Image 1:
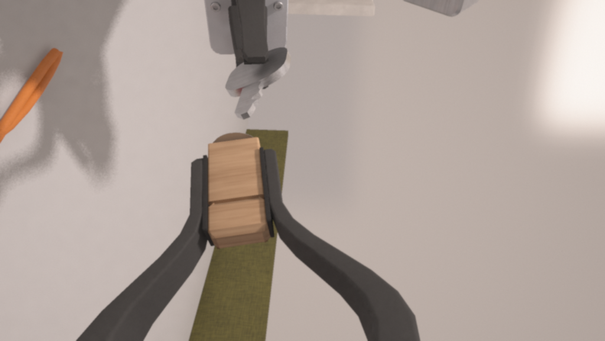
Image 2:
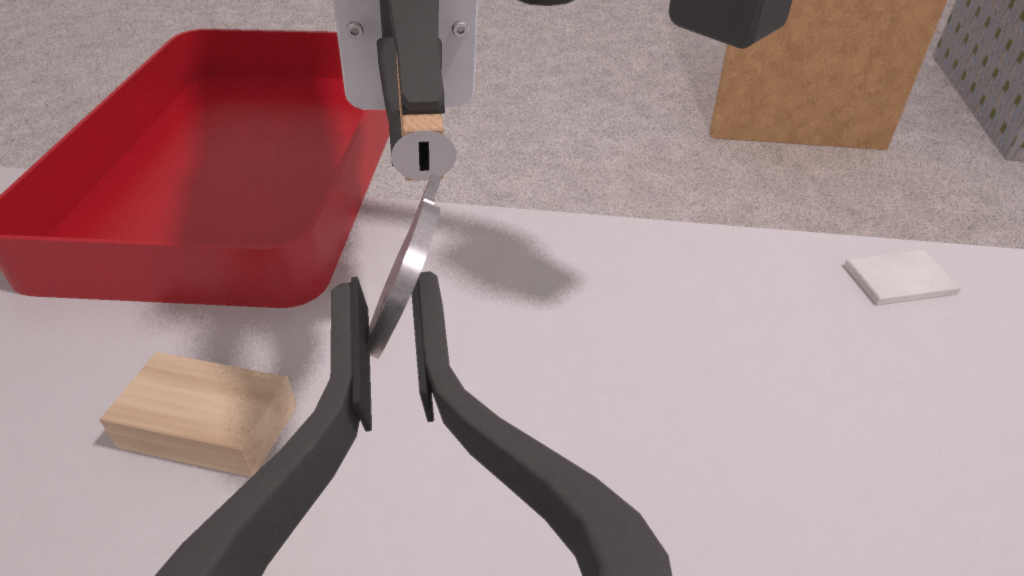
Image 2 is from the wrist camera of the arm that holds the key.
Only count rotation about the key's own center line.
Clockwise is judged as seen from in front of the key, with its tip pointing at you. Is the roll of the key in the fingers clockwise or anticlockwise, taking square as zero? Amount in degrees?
anticlockwise, 29 degrees
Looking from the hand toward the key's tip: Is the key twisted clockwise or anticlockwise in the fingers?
clockwise
